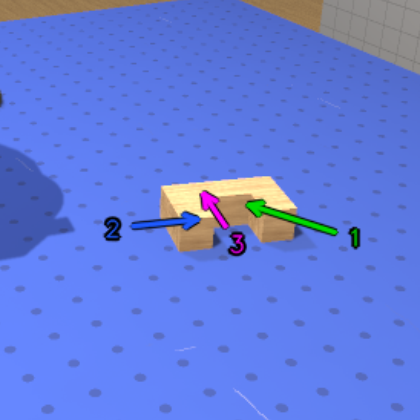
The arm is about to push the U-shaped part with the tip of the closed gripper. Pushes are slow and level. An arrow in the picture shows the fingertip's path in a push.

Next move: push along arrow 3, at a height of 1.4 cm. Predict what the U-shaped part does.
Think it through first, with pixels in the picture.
The push goes from (225, 226) to (203, 194).
In the picture, it goes mostly up.
The center of mass is at (224, 210). Projected to the push's height, it's at (225, 205).
The push's line passes left of the center of mass.
Pushing up, left of the center of mass, turns it clockwise.
Answer: It slides, and turns clockwise by about 20° (seen from above).
